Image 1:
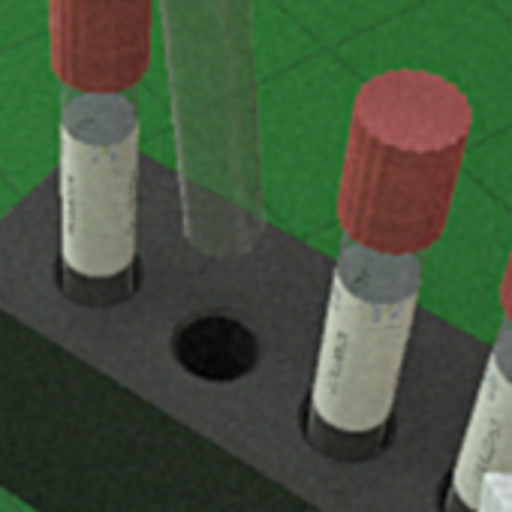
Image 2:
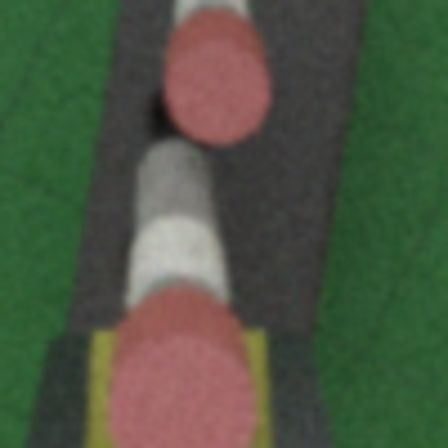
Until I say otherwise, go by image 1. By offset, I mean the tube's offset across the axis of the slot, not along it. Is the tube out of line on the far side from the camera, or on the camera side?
On the camera side, 1.6 mm.
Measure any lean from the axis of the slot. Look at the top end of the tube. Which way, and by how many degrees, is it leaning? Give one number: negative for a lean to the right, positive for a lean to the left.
+7°
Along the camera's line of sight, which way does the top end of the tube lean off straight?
Away from the camera
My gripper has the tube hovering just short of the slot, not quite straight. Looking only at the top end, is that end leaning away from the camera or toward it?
Away from the camera.
